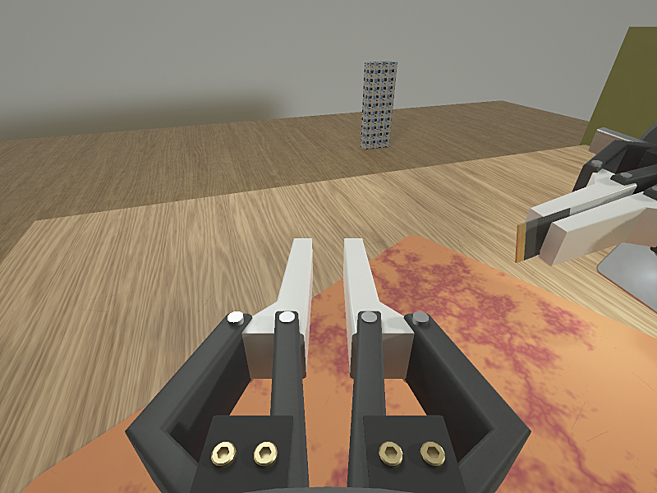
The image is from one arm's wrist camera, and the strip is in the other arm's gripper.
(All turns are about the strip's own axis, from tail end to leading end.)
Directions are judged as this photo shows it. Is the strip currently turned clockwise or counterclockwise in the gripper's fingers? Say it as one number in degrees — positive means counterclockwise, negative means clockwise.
15
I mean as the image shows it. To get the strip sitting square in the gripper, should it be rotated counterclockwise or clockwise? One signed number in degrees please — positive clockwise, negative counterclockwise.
15
